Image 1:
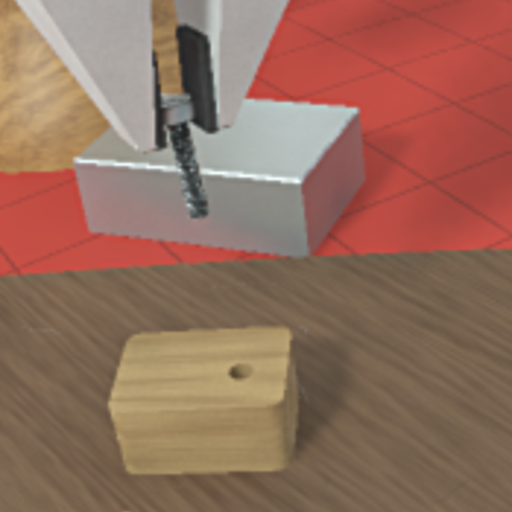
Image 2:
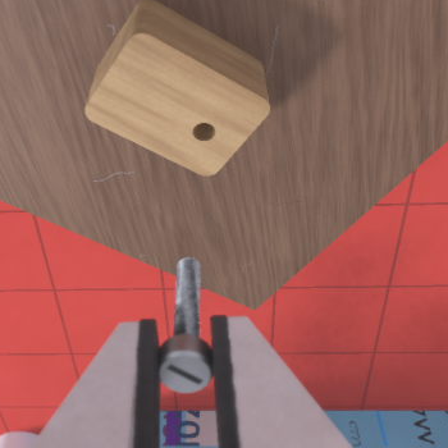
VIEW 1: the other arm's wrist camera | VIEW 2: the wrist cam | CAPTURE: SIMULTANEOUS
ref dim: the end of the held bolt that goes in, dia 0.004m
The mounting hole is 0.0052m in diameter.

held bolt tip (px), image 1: [200, 215]
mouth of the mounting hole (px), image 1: [241, 371]
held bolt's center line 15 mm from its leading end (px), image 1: [180, 137]
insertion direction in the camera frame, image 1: [0.08, 0.75, 0.66]
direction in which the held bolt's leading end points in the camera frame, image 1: [0.18, 0.84, 0.52]
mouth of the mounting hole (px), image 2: [204, 132]
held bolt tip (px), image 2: [188, 265]
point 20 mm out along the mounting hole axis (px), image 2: [204, 194]
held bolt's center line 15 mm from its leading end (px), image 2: [186, 334]
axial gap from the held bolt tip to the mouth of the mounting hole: 37 mm
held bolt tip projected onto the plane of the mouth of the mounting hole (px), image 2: [191, 131]
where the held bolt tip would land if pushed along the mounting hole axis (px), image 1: [228, 376]
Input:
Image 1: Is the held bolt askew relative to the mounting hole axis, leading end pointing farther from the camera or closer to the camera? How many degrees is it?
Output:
10° closer
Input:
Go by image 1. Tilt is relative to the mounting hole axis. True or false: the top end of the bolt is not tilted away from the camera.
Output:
False
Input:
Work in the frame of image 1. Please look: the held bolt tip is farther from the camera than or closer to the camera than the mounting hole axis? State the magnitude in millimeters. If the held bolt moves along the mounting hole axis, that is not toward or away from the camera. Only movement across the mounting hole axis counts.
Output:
1 mm closer
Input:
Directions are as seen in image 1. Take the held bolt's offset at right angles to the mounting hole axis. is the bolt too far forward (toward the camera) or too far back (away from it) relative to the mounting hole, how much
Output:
too far forward, 1 mm
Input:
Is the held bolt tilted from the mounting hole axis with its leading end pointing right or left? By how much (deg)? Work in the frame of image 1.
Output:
4° right
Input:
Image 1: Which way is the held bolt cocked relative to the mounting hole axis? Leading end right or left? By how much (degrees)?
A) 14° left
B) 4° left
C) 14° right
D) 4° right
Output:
D
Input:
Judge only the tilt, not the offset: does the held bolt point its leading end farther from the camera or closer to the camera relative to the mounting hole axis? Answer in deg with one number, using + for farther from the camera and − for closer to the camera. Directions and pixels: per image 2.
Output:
11
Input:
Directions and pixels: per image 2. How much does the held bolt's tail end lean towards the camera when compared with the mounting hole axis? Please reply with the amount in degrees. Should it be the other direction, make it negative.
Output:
11
